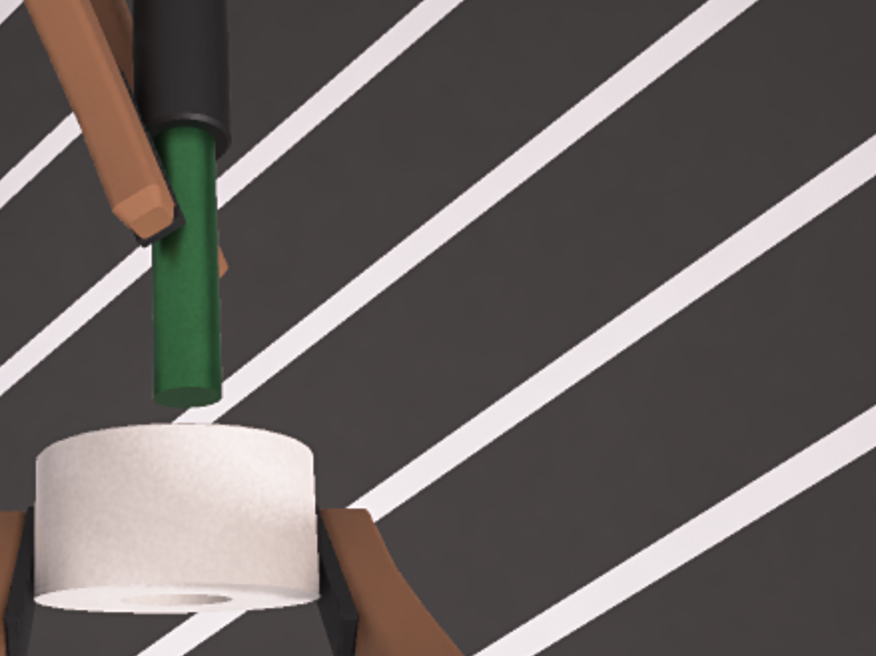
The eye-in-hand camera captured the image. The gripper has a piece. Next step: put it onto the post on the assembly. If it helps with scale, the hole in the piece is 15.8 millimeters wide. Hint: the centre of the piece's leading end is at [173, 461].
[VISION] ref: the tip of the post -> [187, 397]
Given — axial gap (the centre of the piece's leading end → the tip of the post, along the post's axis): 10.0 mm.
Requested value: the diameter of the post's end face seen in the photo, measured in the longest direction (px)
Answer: 70 px
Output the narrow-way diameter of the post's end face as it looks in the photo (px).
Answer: 21 px
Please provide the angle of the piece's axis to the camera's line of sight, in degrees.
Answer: 76°
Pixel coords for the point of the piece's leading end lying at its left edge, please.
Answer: [38, 464]
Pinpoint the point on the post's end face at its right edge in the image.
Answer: [222, 397]
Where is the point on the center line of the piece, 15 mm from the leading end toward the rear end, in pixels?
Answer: [175, 564]
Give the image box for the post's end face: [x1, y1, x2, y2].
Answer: [153, 386, 222, 408]
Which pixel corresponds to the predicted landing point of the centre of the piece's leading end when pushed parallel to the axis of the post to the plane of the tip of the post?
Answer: [172, 395]
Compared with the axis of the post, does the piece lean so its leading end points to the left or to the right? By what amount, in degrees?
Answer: 0°
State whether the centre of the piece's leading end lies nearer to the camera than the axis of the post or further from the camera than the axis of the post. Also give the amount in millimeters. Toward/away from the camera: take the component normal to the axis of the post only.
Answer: nearer, 1.3 mm
